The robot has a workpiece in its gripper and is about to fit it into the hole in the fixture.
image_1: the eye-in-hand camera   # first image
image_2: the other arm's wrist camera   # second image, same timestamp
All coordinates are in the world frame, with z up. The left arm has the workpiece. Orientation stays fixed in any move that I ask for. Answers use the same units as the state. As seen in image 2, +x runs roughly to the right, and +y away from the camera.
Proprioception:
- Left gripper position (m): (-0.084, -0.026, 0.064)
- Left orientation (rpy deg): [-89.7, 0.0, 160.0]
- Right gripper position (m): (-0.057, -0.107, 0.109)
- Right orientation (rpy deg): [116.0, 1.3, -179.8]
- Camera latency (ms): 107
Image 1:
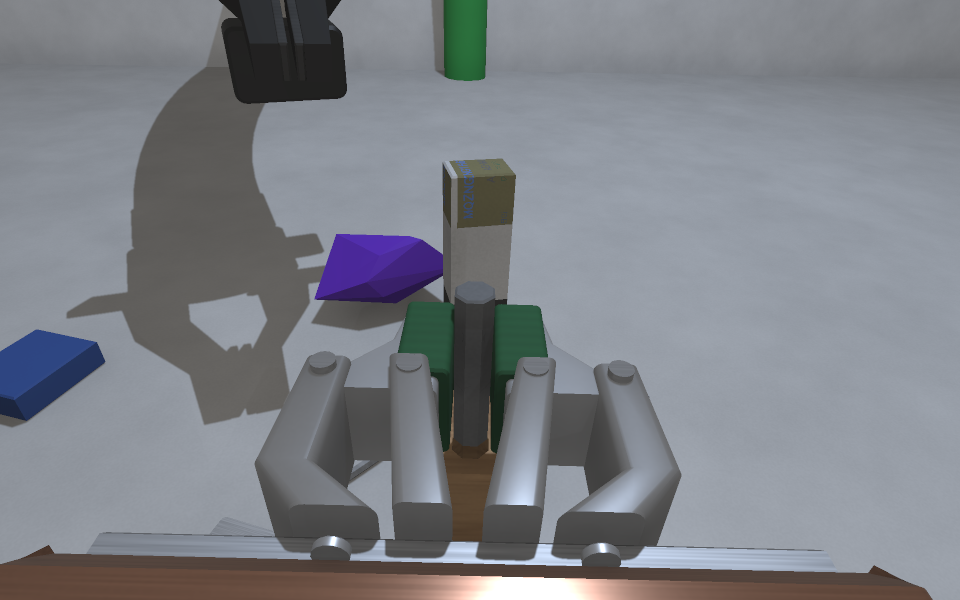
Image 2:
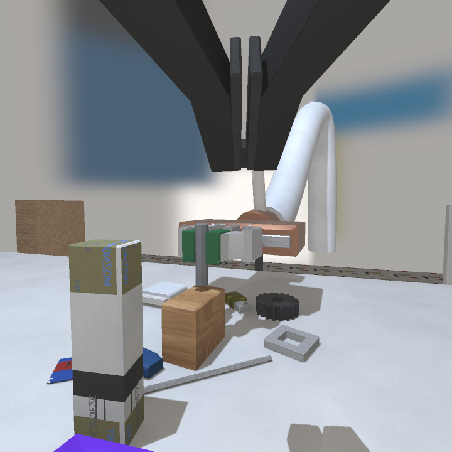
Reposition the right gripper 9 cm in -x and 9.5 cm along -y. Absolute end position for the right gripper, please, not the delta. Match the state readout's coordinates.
(-0.147, -0.202, 0.109)
